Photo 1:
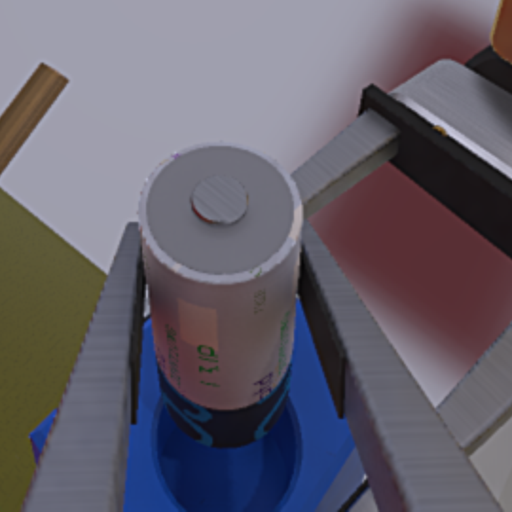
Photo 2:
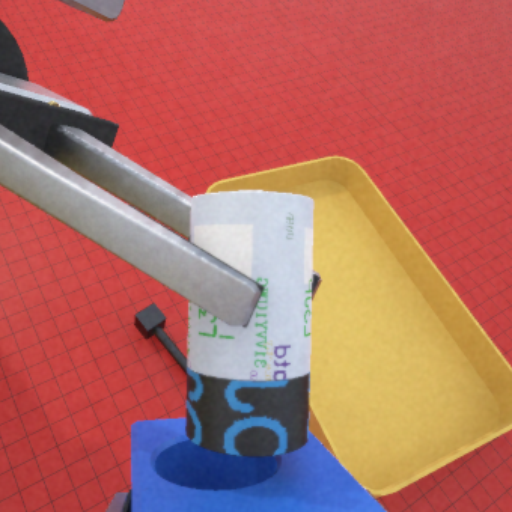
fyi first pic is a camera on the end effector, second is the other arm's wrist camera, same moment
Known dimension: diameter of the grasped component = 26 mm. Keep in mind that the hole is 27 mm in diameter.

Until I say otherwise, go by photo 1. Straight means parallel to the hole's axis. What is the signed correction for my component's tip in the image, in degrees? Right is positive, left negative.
-3°
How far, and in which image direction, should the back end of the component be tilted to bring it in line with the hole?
3° to the right
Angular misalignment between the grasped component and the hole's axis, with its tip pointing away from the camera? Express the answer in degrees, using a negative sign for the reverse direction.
1
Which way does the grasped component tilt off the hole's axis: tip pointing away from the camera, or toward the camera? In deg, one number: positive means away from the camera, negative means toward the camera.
1
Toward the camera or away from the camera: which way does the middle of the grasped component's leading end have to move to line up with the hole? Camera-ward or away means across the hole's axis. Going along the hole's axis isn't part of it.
Toward
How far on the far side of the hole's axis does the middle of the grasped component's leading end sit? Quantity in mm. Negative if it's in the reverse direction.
7.7
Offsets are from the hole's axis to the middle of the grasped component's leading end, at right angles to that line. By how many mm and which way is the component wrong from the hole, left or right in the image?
1.4 mm left
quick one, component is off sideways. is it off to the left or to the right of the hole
to the left
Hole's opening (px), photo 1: (226, 434)
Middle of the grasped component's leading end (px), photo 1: (224, 370)
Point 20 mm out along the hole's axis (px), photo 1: (231, 379)
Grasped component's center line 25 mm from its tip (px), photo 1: (222, 296)
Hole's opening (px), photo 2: (215, 456)
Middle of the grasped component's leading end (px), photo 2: (246, 433)
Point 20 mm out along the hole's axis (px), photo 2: (215, 367)
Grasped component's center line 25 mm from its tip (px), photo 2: (249, 316)
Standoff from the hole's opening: 6.9 mm
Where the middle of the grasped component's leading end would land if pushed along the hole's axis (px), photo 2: (246, 465)
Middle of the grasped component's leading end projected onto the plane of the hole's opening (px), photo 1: (222, 388)
